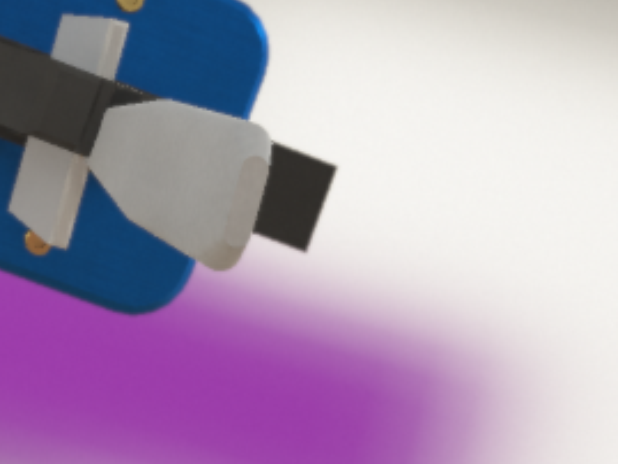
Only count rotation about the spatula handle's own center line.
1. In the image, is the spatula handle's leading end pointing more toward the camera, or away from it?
Toward
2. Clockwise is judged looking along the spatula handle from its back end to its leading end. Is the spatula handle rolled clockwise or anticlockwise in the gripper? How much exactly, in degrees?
5° clockwise
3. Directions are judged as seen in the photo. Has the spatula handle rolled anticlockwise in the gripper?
Yes
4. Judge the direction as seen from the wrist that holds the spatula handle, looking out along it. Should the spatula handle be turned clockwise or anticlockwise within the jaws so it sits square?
Anticlockwise
